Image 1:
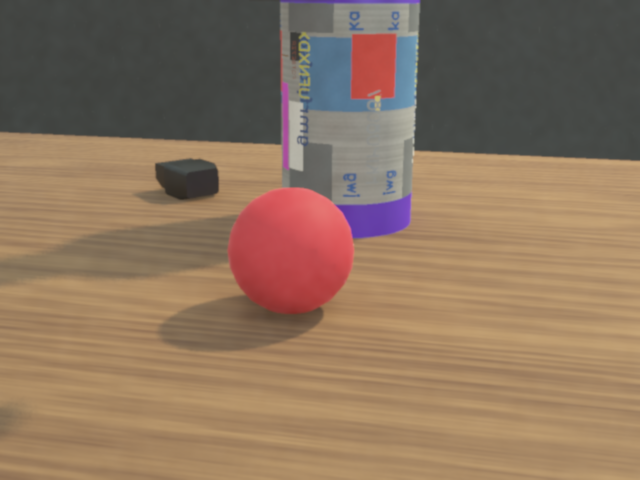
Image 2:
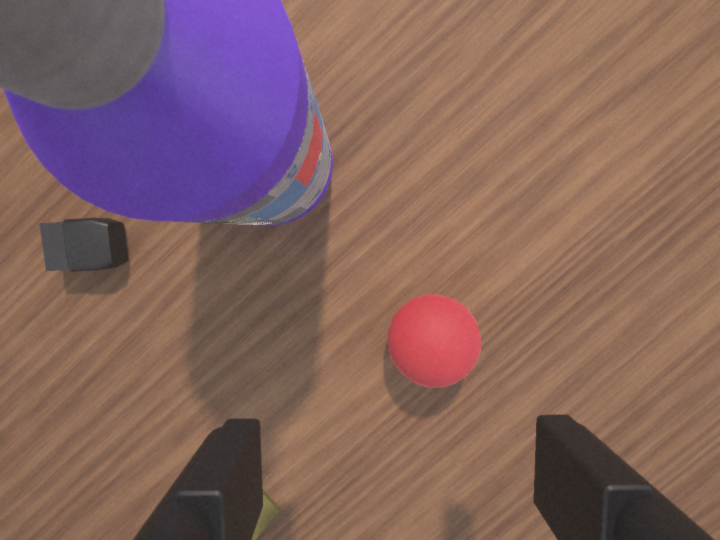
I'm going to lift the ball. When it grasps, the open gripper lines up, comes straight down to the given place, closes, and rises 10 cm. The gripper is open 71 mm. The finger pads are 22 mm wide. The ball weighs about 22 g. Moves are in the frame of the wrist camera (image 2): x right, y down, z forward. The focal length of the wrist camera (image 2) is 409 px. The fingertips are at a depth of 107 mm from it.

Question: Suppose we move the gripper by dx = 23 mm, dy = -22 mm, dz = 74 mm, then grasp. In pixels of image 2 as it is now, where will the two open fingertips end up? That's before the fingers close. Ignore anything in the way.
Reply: (354, 334) and (515, 332)

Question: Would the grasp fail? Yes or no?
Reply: No

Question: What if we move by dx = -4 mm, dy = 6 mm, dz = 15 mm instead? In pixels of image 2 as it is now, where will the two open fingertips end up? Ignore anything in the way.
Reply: (259, 458) and (497, 455)

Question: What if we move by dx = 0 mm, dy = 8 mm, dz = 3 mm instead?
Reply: (264, 488) and (529, 485)

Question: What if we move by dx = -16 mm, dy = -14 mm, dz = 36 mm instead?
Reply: (242, 373) and (445, 371)

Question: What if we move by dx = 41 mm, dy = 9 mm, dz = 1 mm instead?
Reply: (418, 495) and (687, 492)

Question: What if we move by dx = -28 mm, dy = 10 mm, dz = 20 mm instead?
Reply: (186, 464) and (415, 461)

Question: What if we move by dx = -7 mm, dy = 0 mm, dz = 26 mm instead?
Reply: (258, 426) and (478, 423)
